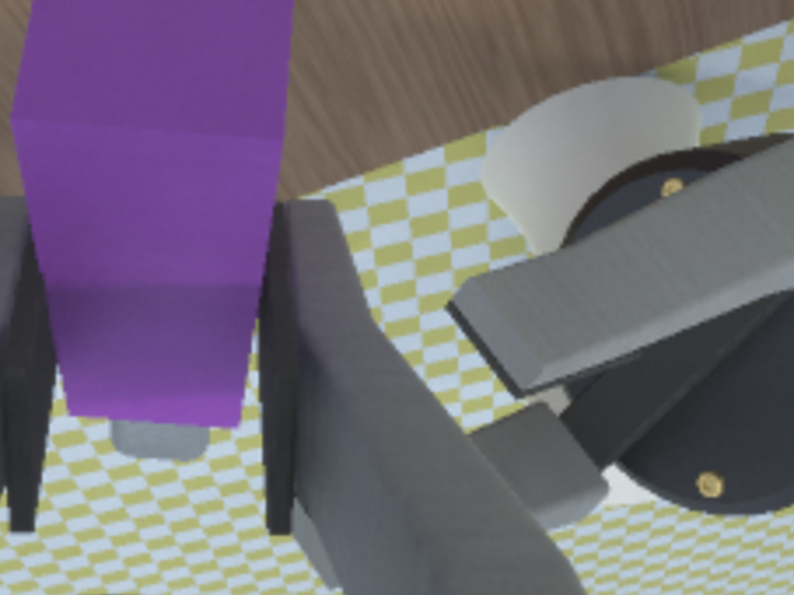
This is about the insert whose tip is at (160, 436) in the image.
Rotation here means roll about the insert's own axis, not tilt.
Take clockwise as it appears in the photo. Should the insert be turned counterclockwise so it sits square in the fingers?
yes
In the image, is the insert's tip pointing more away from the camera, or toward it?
away
